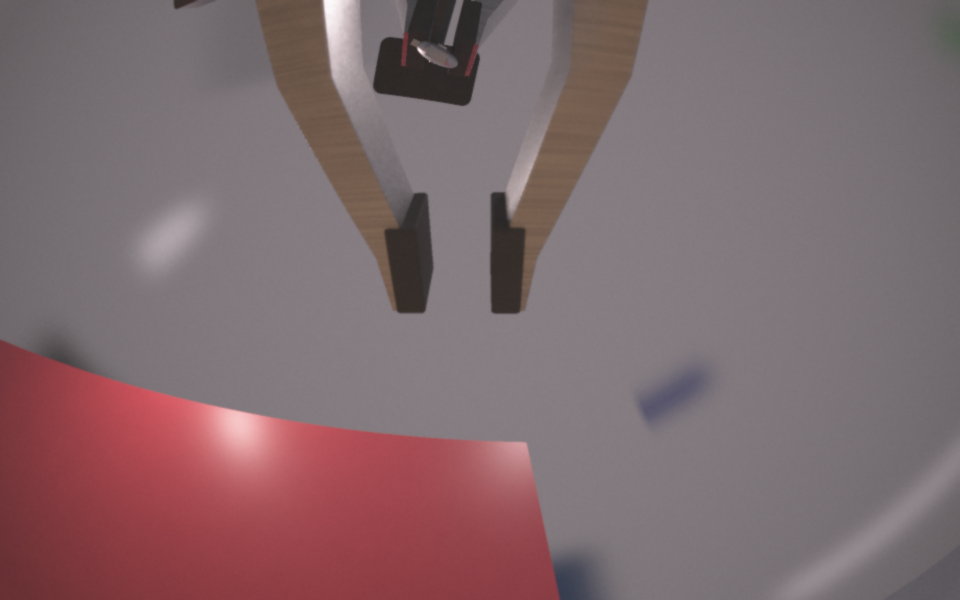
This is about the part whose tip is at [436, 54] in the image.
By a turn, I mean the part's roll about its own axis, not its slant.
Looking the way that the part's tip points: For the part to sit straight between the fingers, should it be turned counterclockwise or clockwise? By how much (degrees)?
Clockwise, 20°
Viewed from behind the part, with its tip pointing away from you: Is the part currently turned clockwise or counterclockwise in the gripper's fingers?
Counterclockwise
